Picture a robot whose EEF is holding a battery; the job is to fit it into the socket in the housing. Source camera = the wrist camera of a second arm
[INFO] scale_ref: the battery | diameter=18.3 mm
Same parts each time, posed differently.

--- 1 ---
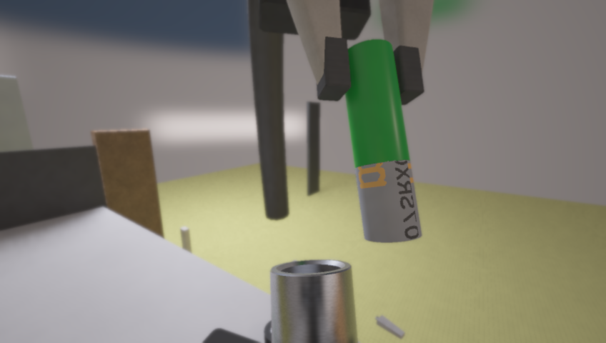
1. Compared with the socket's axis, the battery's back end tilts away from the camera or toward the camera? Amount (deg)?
5 deg toward
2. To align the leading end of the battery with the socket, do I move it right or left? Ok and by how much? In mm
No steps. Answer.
27 mm left

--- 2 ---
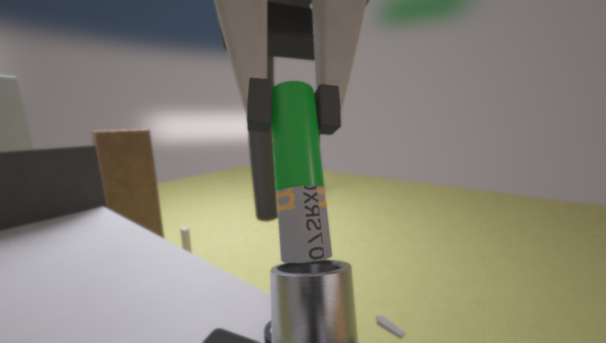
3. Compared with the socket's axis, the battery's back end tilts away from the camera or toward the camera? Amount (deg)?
2 deg away
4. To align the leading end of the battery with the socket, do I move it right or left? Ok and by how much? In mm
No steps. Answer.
1 mm right

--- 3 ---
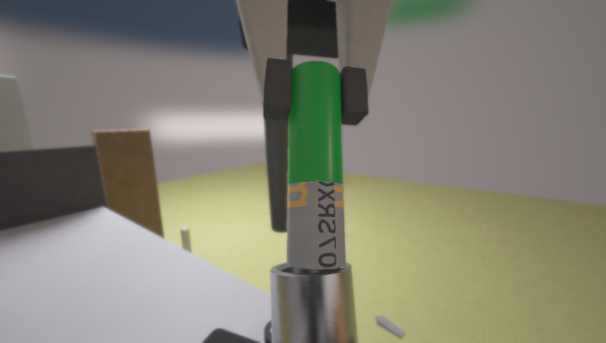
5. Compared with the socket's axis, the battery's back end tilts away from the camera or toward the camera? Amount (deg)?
2 deg away
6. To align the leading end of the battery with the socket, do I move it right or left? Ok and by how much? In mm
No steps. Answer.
2 mm left
